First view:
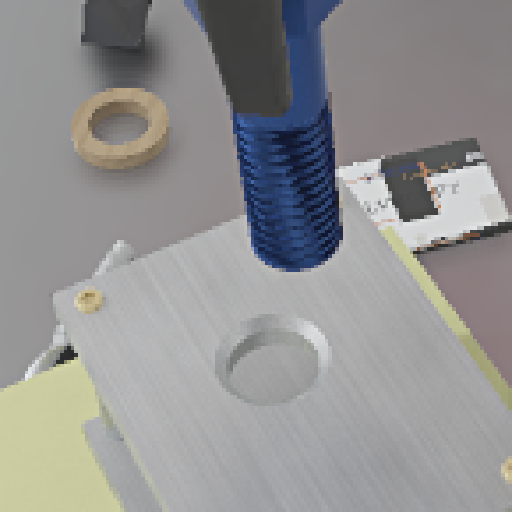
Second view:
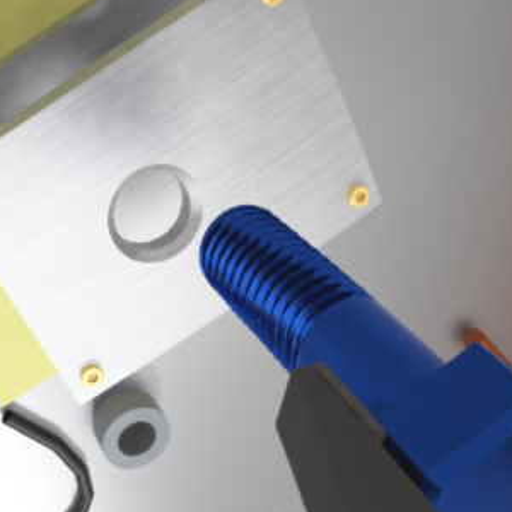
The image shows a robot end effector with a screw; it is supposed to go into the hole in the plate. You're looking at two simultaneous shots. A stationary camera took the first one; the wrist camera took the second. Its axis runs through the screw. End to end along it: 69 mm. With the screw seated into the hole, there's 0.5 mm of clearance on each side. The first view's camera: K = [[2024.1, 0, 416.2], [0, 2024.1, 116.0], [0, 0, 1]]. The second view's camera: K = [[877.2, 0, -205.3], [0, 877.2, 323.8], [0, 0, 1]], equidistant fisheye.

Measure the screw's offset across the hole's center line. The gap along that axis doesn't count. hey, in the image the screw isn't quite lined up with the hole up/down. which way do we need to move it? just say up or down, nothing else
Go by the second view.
down
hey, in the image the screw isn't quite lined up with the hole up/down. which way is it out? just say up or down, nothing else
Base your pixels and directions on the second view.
up
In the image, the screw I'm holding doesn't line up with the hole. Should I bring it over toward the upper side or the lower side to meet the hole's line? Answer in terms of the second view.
lower
